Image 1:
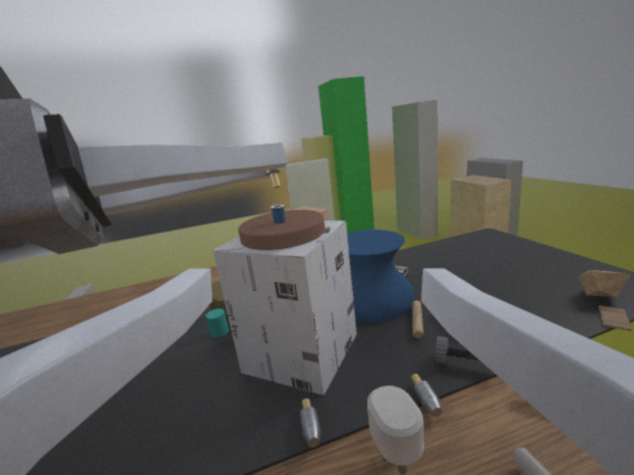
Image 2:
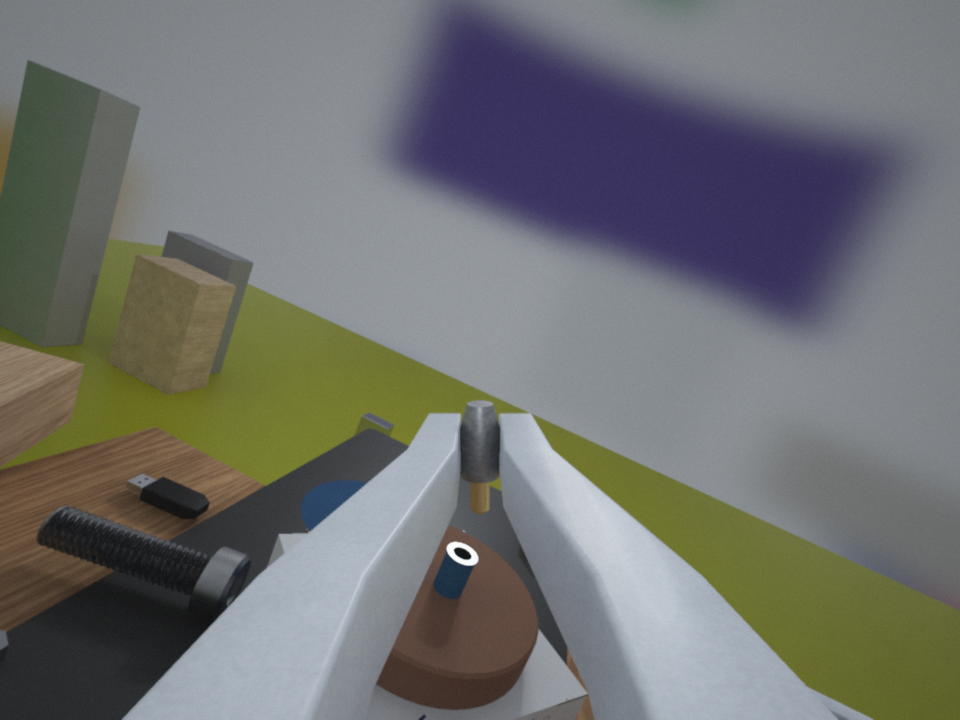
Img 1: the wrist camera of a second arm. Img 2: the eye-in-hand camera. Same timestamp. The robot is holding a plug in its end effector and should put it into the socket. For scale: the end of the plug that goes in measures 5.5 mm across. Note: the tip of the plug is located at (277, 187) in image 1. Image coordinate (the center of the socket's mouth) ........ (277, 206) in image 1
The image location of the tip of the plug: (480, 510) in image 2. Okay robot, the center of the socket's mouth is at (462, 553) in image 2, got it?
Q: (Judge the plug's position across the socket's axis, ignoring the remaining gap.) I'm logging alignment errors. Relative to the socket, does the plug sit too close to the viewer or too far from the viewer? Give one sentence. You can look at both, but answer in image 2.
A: It sits too far from the viewer.

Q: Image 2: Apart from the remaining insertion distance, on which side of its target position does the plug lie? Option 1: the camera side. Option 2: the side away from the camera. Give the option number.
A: 2
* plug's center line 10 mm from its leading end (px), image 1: (273, 174)
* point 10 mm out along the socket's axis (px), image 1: (275, 192)

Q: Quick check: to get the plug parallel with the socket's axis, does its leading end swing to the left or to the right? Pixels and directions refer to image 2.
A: left
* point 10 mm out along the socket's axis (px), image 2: (475, 524)
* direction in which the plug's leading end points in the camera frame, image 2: [0.00, 0.99, 0.17]
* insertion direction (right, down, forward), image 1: [0.12, 0.94, 0.31]
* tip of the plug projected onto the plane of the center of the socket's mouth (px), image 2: (462, 549)
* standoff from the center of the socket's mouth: 13.4 mm
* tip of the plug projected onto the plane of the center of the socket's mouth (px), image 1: (280, 205)
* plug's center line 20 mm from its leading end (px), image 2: (480, 444)

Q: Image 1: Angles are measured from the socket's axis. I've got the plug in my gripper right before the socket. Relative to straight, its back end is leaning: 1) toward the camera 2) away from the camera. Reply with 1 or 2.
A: 2

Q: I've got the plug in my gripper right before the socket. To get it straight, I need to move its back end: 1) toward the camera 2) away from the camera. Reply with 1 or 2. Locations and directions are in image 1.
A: 1
